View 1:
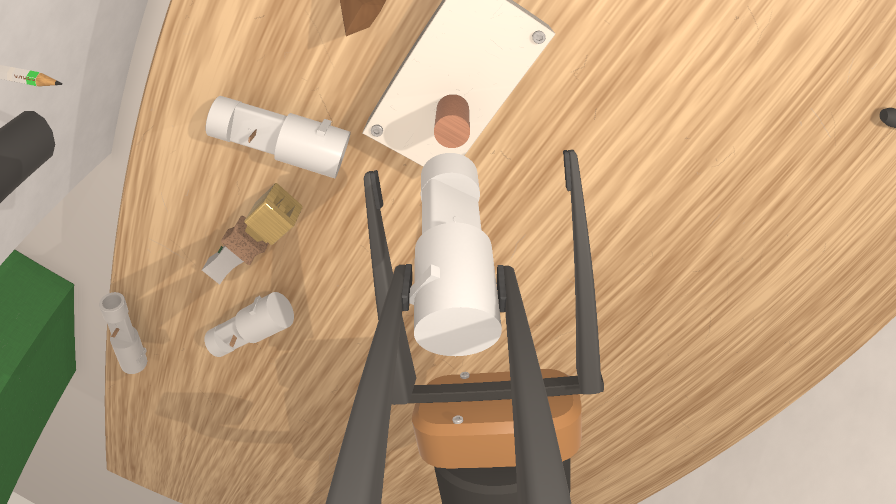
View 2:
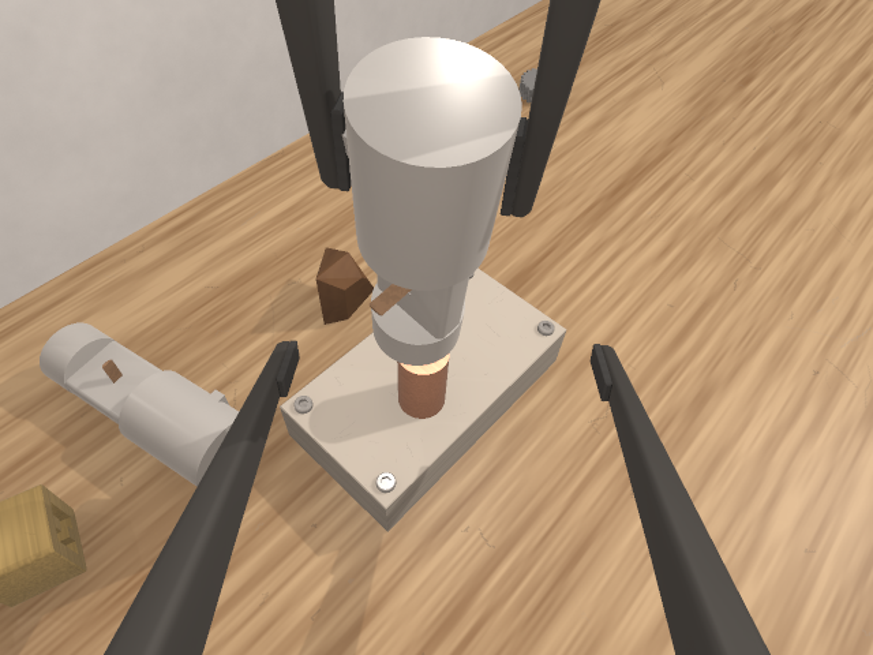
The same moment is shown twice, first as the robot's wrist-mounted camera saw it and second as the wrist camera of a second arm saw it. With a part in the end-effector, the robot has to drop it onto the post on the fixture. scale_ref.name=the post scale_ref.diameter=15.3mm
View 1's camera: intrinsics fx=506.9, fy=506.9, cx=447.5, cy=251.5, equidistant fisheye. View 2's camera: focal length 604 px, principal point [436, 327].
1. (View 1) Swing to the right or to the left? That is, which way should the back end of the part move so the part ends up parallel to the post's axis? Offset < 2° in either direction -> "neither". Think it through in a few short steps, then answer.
Leading end at [449, 175]
50 mm back along its center line: [454, 272]
If it were straight, that would be at [445, 253]
The difference has a component of 9.8 px to the right
At about 3.18 px/mm, that's 9.8 / 3.18 = 3.1 mm
Its back end leans asin(3.1 / 50) = 4° that way, so its leading end points to the left
Answer: left

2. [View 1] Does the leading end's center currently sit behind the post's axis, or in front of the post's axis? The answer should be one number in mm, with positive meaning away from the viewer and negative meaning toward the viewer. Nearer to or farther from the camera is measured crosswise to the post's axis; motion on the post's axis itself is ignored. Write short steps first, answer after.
View 1: leading end at [449, 175], post at [451, 131]
View 2: leading end at [416, 325], post at [423, 352]
Let g be the gap along the axis, d the offset away from view 1's camera, and s the offset to the right in view 1
s ≈ -0.4 mm
In view 1 it looks 17.0 mm out along the axis: 0.4 g + 0.92 d = 17.0
In view 2 it looks 6.6 mm out along the axis: 0.56 g - 0.81 d - 0.16 s = 6.6
Solving: g = 23.6 mm, d = 8.2 mm
Answer: +8.2

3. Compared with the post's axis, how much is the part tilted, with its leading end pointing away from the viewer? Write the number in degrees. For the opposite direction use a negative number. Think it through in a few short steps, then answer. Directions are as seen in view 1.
Leading end at [449, 175]
50 mm back along its center line: [454, 272]
If it were straight, that would be at [445, 253]
The difference has a component of 20.7 px away from the viewer
At about 2.49 px/mm, that's 20.7 / 2.49 = 8.3 mm
Its back end leans asin(8.3 / 50) = 10° that way, so its leading end points toward the viewer
Answer: -10
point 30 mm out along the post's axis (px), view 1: [450, 164]
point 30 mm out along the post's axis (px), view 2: [425, 285]
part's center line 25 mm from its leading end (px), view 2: [420, 274]
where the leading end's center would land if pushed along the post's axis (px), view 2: [415, 375]
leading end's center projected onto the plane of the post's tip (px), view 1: [450, 149]

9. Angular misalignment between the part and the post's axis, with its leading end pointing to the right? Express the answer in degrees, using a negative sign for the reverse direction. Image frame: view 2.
-1

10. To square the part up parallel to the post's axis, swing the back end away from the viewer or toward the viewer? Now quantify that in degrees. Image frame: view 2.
10° away
